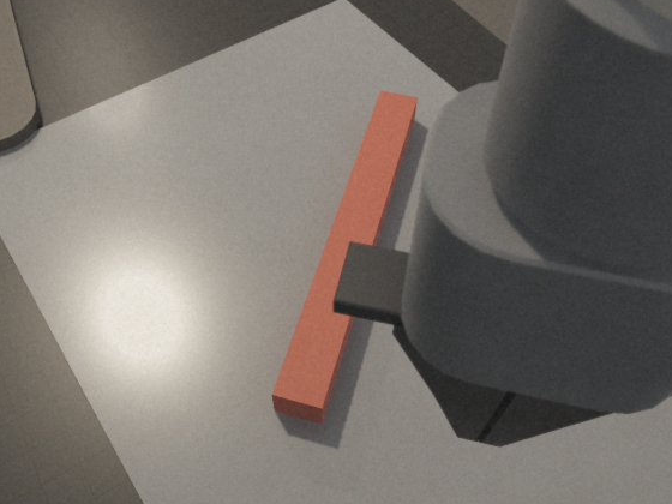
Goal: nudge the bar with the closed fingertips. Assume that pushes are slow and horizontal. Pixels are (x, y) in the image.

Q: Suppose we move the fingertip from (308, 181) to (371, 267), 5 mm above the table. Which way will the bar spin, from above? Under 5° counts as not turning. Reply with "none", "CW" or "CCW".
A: none
